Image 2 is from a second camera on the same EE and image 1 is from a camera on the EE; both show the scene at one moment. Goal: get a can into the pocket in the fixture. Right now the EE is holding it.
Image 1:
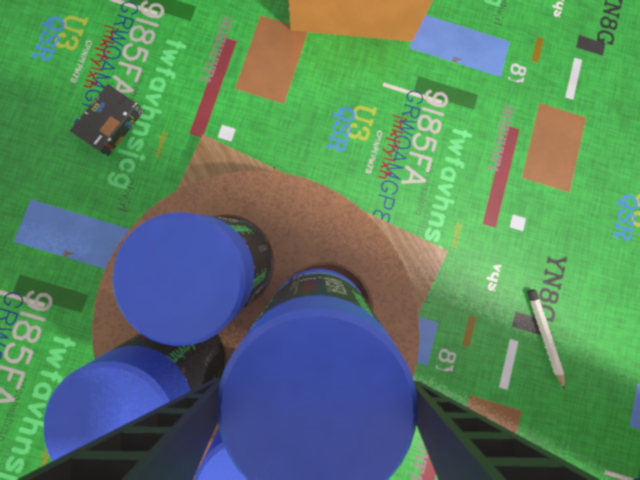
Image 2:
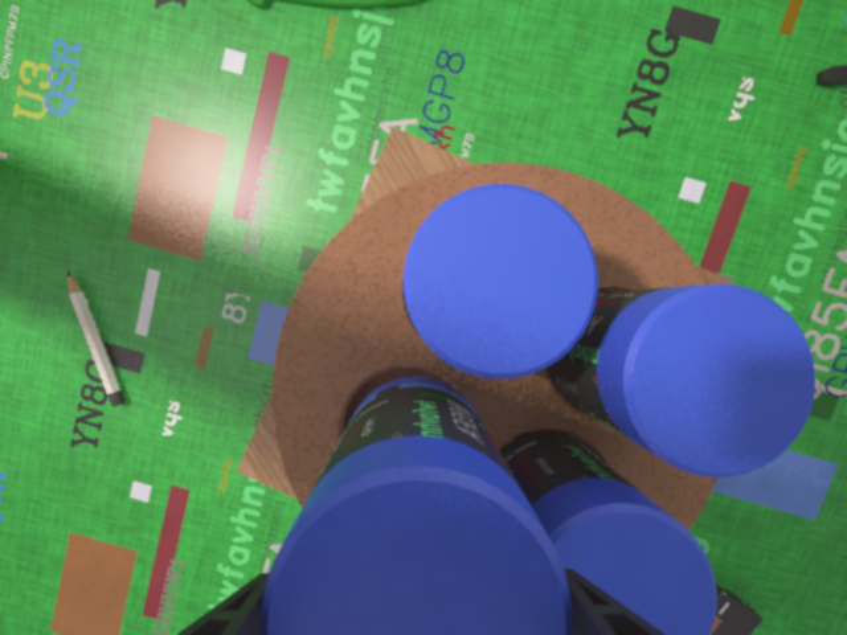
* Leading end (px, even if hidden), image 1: (318,316)
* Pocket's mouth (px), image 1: (325,310)
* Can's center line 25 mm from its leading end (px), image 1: (318,328)
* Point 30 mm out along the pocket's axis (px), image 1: (326,322)
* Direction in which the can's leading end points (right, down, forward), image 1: [0.01, 0.00, 1.00]
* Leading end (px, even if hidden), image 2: (415,444)
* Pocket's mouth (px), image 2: (406,432)
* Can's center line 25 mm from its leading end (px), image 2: (415,464)
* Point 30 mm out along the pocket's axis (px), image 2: (404,452)
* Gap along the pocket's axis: 18.7 mm
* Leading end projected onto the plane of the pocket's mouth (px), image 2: (415,432)
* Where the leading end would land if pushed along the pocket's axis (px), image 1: (318,309)
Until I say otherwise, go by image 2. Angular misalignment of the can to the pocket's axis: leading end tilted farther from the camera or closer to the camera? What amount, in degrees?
0°
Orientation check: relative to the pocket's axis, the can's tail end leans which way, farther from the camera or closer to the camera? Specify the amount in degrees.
0°
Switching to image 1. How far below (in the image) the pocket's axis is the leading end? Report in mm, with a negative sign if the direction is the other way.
-0.2
